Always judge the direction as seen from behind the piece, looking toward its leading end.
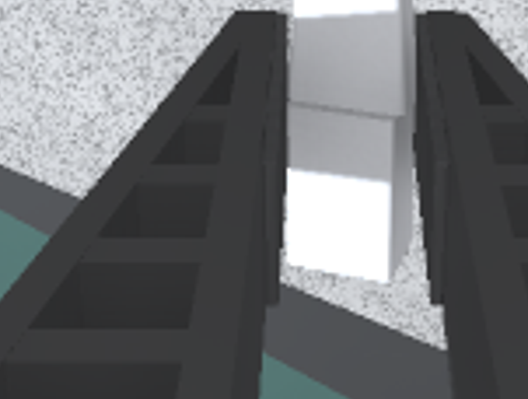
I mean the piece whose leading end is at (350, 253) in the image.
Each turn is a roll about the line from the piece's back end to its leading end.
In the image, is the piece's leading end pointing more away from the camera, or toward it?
Away
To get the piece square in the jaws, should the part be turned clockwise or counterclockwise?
Counterclockwise
